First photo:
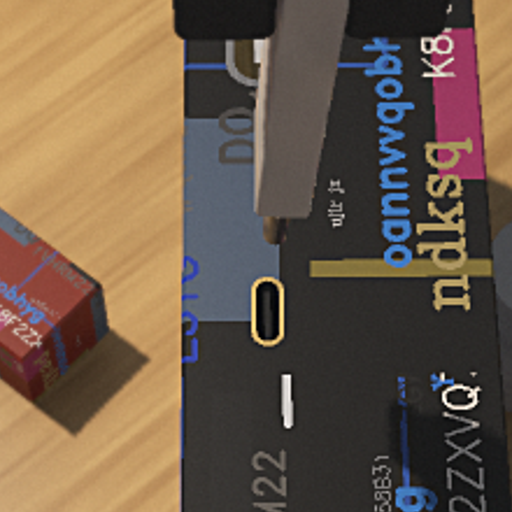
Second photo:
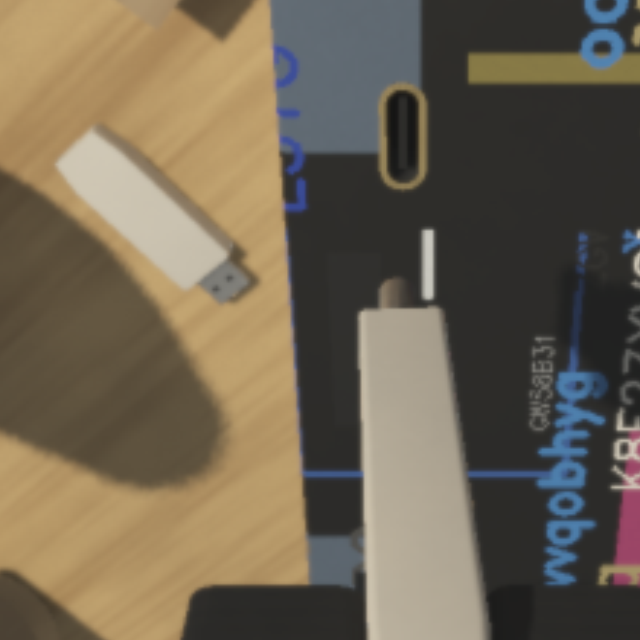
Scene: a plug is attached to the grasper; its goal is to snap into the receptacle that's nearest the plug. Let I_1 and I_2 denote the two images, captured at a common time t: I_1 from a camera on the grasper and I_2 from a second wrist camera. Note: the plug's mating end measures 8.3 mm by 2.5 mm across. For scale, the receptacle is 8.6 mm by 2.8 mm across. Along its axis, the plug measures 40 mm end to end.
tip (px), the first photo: (274, 212)
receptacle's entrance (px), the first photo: (267, 311)
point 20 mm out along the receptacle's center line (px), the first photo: (272, 209)
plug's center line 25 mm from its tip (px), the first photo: (301, 34)
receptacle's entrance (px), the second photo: (402, 137)
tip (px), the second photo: (397, 327)
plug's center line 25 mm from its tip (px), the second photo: (417, 578)
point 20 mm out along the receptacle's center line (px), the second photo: (398, 247)
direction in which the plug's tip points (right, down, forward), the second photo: [-0.06, -0.53, 0.85]
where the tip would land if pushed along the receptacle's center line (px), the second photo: (403, 179)
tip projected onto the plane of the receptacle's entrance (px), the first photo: (268, 338)
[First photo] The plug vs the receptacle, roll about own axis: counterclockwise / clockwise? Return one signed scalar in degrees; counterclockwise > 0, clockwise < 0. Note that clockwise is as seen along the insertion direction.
0
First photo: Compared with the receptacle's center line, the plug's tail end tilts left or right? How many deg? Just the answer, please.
right, 4°
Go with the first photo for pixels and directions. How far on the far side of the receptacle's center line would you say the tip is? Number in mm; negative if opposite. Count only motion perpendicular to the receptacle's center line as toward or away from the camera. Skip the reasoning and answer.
-3.9
